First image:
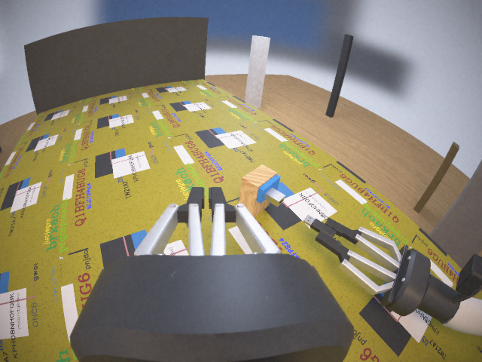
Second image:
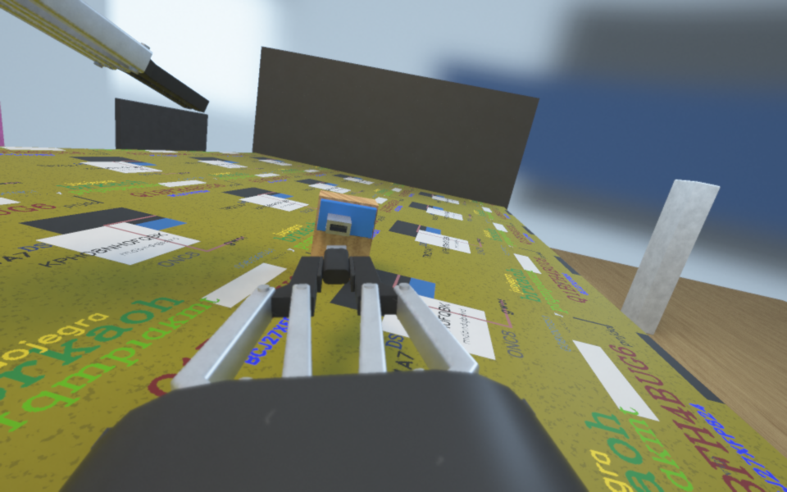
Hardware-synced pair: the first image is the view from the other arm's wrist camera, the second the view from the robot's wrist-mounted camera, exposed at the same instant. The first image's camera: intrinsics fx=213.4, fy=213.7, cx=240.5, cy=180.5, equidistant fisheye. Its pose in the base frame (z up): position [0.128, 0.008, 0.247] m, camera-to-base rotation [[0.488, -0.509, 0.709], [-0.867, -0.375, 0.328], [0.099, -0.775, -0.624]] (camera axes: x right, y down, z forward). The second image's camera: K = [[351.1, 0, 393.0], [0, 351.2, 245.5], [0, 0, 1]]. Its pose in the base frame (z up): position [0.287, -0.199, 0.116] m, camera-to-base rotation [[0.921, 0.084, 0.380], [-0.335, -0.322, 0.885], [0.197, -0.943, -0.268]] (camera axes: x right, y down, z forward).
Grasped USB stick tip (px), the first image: (305, 218)
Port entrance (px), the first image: (281, 201)
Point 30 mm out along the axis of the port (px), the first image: (299, 212)
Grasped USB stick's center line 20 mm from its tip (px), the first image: (317, 225)
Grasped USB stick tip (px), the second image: (336, 249)
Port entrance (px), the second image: (338, 228)
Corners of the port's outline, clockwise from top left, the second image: (330, 223), (347, 226), (346, 232), (329, 230)
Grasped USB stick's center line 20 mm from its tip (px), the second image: (336, 259)
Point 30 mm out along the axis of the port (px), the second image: (338, 239)
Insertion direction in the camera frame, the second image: [-0.15, -0.30, 0.94]
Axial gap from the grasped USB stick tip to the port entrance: 40.5 mm
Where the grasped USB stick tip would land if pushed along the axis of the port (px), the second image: (336, 231)
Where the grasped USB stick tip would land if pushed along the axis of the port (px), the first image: (280, 202)
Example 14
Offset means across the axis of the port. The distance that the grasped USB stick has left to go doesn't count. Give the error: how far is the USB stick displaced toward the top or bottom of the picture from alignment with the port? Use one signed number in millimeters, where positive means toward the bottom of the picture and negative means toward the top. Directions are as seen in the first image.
+2.7 mm
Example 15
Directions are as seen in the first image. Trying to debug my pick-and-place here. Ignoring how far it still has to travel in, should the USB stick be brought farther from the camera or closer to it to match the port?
Closer
